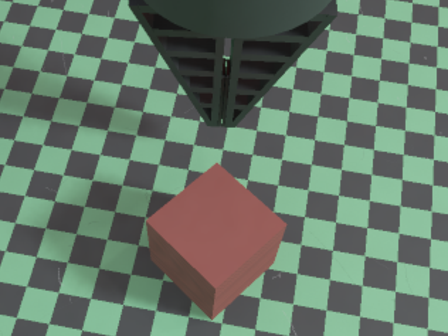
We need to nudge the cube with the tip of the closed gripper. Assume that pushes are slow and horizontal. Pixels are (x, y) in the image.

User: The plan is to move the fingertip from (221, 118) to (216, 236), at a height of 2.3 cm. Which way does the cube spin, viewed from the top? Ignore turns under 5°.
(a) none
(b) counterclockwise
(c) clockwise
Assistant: a
